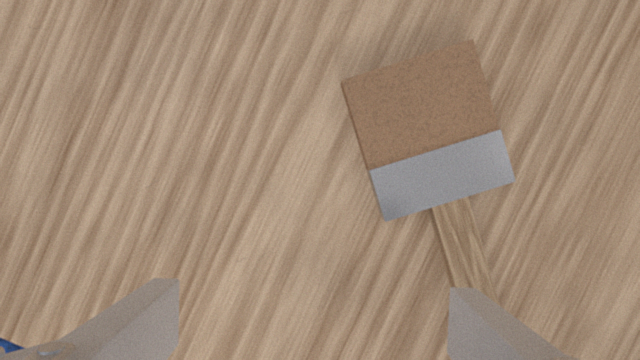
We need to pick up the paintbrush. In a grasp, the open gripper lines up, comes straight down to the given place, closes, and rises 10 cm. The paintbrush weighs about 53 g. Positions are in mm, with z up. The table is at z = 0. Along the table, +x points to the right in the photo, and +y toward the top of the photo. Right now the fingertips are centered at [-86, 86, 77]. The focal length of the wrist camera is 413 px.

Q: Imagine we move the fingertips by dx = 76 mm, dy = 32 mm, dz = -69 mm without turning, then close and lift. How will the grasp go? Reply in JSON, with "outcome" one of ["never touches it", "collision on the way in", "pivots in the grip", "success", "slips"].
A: {"outcome": "collision on the way in"}
